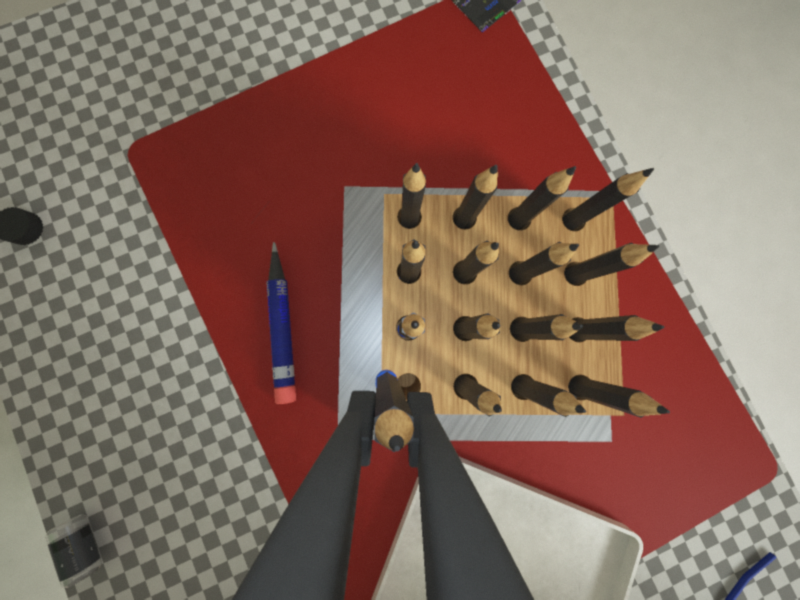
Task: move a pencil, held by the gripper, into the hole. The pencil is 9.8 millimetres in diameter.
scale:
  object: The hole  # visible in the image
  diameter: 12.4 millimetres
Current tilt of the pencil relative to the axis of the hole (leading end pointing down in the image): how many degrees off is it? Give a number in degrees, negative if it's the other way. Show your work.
Leading end at (386, 380)
50 mm back along its center line: (389, 401)
If it were straight, that would be at (383, 400)
The difference has a component of 0.5 px down in the image
At about 3.32 px/mm, that's 0.5 / 3.32 = 0.2 mm
Its tail end leans asin(0.2 / 50) = 0° that way
=> 0
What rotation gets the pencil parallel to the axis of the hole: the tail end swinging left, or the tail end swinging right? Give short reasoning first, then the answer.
Leading end at (386, 380)
50 mm back along its center line: (389, 401)
If it were straight, that would be at (383, 400)
The difference has a component of 6.5 px right
At about 3.24 px/mm, that's 6.5 / 3.24 = 2.0 mm
Its tail end leans asin(2.0 / 50) = 2° that way, so its leading end points left
=> left
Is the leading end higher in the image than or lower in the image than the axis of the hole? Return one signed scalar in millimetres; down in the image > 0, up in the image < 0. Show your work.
Leading end at (386, 380), hole at (408, 386)
Gap along the axis ≈ 9.9 mm
Pushed straight in, it lands at (386, 377)
Its miss has a component of 8.4 px up in the image
Scale that way ≈ 2.14 px/mm
Offset = 8.4 / 2.14 = 3.9 mm
=> -3.9
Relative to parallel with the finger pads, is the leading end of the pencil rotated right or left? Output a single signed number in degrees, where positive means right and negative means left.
-2
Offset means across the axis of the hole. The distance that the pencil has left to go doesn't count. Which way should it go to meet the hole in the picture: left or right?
Right
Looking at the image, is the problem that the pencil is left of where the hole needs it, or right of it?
It's left of it.
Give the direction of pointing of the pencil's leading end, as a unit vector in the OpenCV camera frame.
[-0.06, 0.10, 0.99]
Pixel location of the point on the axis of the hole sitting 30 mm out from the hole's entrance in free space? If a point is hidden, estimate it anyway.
(411, 397)
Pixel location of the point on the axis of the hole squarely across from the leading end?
(409, 389)
